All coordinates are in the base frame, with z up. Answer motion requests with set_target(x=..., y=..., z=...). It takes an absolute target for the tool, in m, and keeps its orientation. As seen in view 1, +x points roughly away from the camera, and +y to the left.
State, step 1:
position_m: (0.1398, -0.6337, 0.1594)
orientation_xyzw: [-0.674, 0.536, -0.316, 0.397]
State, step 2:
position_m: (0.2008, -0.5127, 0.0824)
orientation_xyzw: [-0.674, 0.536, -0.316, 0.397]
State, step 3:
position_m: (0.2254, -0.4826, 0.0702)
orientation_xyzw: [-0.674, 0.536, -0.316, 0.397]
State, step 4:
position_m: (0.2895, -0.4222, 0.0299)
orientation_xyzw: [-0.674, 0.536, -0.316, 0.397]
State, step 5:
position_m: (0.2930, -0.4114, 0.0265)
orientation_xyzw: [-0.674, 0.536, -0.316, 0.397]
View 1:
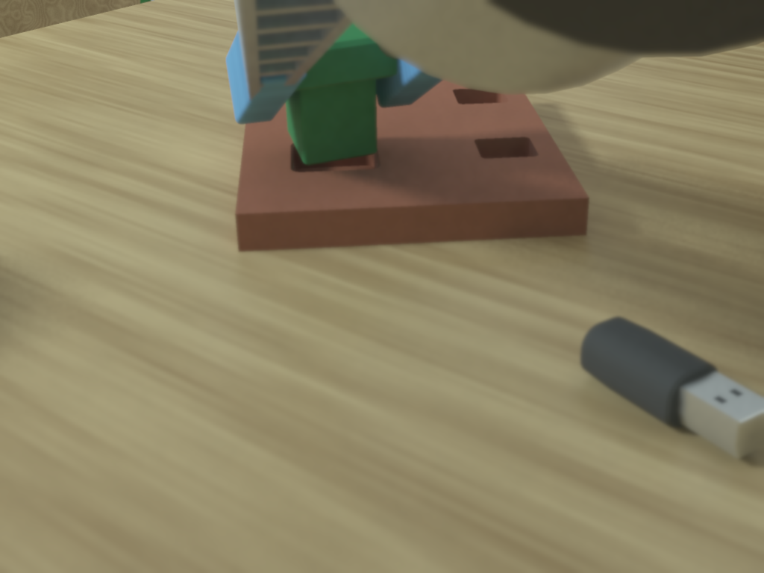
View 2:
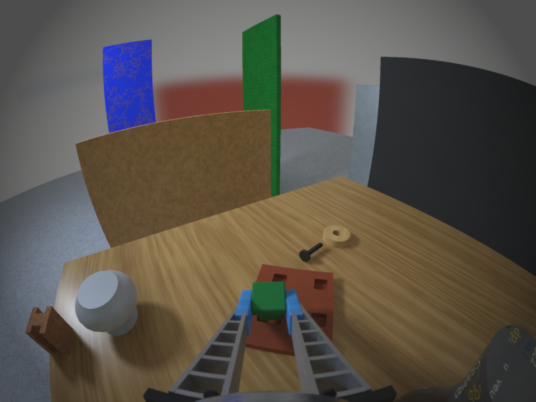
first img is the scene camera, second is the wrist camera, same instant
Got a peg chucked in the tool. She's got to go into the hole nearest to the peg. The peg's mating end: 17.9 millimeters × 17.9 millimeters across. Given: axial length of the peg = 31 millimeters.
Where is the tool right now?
(0.2930, -0.4114, 0.0265)
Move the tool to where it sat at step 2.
set_target(x=0.2008, y=-0.5127, z=0.0824)
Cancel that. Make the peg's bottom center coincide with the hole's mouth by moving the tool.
set_target(x=0.2925, y=-0.4119, z=0.0237)
